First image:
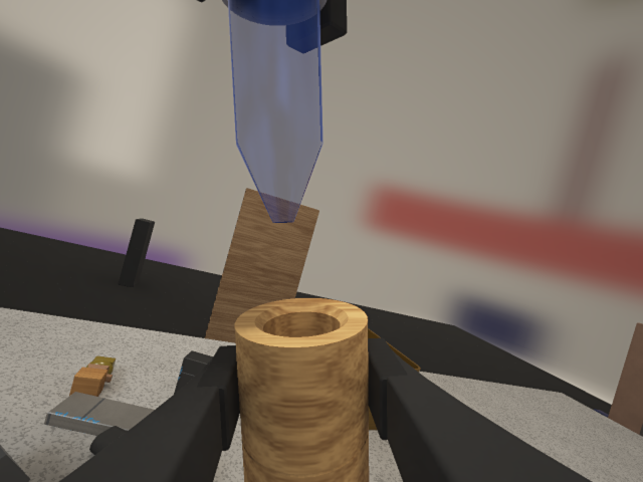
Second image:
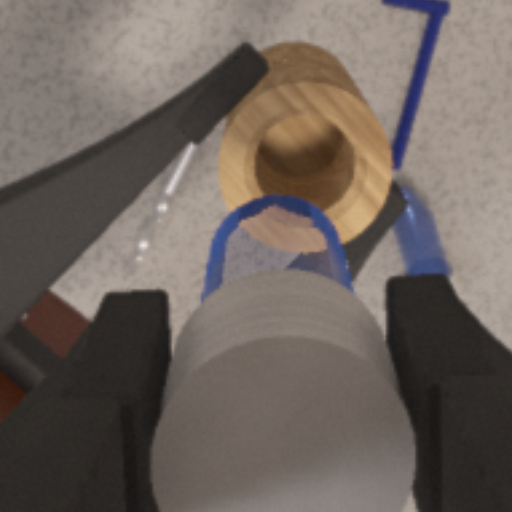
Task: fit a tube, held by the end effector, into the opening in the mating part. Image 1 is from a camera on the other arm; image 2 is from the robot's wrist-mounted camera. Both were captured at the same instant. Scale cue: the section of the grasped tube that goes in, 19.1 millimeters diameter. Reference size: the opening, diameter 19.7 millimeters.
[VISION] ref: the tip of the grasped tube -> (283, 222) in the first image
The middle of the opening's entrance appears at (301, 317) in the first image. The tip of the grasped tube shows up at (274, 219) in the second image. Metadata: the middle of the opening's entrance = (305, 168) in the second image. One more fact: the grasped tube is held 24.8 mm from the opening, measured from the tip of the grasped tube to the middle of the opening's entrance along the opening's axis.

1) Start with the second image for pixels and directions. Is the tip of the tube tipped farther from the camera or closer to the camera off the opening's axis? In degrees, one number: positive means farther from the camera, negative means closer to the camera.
0.0

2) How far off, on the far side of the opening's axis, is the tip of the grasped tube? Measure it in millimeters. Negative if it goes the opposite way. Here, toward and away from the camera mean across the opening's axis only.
+1

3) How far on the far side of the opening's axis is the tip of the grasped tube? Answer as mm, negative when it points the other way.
+1

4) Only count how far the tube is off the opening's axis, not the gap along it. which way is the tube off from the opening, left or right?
left

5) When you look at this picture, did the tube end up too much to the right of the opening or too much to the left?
left
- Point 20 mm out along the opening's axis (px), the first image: (298, 240)
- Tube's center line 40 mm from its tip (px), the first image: (275, 35)
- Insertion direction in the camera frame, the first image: [0.03, 0.99, 0.12]
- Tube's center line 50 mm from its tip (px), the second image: (281, 386)
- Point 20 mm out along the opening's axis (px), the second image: (311, 201)
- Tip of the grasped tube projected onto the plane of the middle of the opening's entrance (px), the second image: (273, 175)
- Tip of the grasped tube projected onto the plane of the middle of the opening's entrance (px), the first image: (287, 326)

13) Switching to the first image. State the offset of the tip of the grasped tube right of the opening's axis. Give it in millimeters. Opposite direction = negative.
-4

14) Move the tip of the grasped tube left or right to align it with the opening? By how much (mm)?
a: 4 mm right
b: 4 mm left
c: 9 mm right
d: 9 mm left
a
